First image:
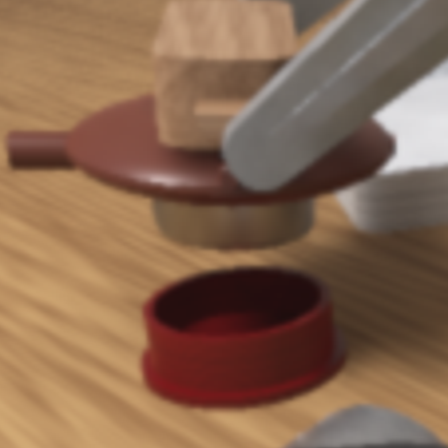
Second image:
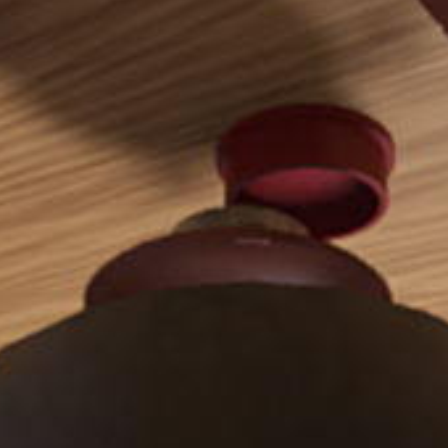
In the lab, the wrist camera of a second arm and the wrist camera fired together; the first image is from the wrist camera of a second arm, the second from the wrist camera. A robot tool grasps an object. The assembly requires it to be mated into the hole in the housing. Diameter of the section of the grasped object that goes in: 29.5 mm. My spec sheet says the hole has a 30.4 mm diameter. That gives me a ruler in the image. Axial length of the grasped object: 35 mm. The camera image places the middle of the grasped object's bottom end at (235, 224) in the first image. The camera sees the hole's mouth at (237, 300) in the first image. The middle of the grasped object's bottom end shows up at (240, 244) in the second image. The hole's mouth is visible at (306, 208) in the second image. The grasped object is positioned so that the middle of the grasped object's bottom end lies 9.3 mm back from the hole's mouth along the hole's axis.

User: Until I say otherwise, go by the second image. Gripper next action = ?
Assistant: Tilt the object's tail end 5° farther from the camera, pivoting on its leading end. Move the object 13.3 mm right and 2.2 mm farther from the camera. Then guide it straight in.

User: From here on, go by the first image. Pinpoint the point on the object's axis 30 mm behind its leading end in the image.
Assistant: (229, 56)

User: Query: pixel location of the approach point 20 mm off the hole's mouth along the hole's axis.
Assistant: (223, 191)

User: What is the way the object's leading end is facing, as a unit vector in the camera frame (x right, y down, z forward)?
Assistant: [-0.04, 0.87, 0.49]

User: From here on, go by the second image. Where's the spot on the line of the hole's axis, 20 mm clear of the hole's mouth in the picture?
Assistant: (308, 298)

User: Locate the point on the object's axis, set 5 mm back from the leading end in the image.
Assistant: (239, 266)

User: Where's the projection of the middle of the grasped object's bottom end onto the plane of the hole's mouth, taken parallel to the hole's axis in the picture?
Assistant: (240, 203)

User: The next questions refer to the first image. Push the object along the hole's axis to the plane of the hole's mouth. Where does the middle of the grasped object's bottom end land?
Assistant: (241, 272)
